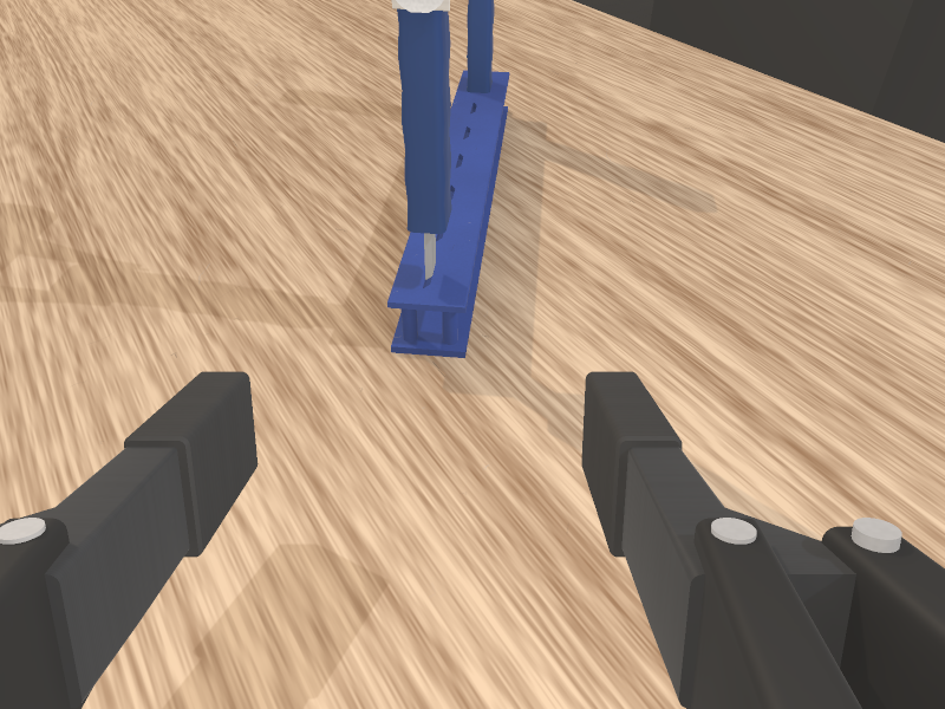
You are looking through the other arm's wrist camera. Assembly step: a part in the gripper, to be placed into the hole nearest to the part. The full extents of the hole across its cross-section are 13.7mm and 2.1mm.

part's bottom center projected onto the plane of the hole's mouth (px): x=431, y=279
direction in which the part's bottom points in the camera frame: [-0.01, 0.76, 0.65]
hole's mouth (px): x=429, y=276
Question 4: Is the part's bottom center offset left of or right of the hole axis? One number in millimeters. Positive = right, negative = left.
1
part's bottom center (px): x=431, y=268
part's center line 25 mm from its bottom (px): x=429, y=197
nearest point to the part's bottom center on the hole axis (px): x=428, y=265
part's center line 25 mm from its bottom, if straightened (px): x=429, y=197
